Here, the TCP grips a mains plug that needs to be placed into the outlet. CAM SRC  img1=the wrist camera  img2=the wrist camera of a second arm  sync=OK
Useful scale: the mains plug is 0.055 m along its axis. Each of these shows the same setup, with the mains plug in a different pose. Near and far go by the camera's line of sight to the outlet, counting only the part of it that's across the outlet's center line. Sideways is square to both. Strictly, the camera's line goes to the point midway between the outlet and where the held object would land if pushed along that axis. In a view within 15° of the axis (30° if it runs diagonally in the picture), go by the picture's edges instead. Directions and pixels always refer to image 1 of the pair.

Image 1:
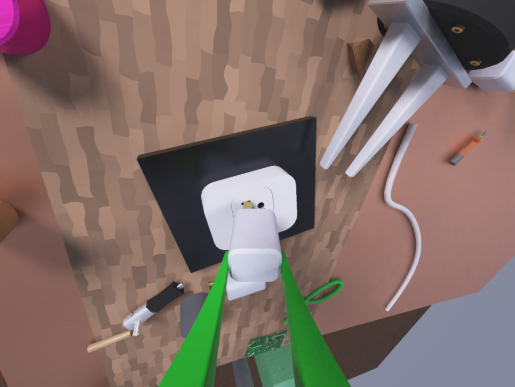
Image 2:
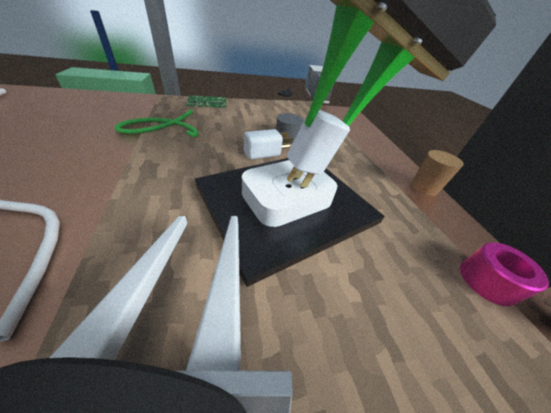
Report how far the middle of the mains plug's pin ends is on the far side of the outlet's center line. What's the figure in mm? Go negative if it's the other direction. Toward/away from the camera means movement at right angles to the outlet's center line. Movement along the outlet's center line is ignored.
0.1

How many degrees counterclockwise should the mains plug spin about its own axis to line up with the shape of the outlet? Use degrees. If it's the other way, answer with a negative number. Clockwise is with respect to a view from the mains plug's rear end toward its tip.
8.7

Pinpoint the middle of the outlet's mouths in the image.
(253, 207)

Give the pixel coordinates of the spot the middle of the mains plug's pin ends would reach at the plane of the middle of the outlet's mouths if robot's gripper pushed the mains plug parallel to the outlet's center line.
(253, 207)

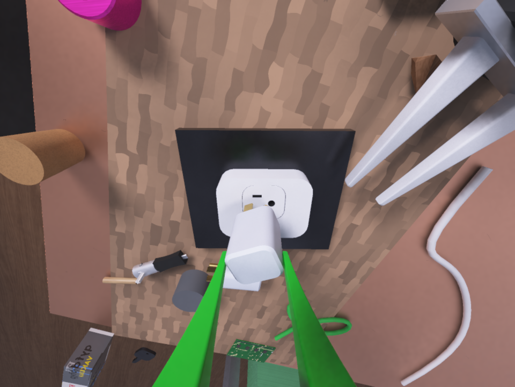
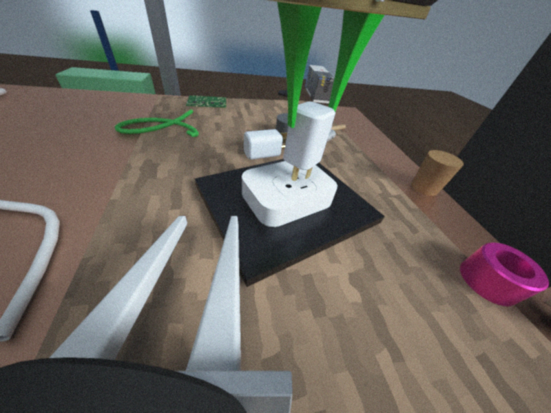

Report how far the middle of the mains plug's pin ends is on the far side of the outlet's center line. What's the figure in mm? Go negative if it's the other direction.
2.3

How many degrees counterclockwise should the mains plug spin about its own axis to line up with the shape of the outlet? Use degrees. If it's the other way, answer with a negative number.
-22.5

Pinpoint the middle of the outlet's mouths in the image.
(263, 203)

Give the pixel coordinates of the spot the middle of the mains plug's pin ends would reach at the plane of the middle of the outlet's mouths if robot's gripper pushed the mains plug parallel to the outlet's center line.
(258, 206)

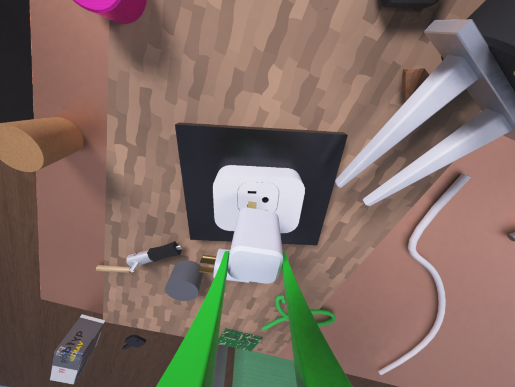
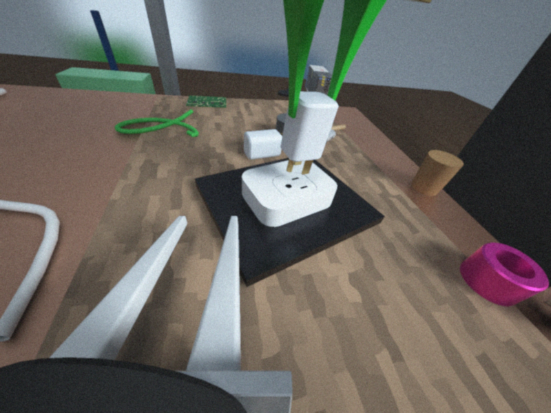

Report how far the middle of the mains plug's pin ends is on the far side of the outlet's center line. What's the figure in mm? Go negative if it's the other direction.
2.2

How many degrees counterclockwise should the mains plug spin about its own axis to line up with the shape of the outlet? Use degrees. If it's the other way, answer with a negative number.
5.5

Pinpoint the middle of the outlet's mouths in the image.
(258, 199)

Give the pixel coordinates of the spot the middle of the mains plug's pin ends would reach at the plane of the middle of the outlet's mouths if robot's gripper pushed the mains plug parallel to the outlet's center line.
(257, 201)

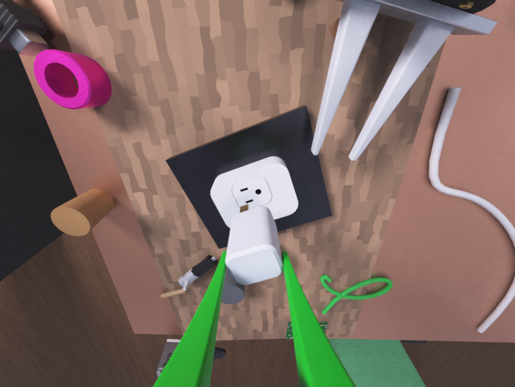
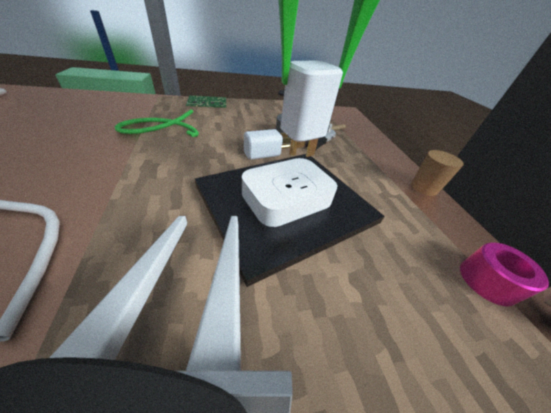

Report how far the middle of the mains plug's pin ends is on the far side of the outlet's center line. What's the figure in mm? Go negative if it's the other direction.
-1.9

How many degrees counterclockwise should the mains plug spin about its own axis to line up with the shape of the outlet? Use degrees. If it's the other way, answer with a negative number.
0.1

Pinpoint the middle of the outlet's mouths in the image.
(252, 193)

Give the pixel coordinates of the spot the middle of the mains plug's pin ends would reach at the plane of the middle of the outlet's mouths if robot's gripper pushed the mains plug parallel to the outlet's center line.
(254, 192)
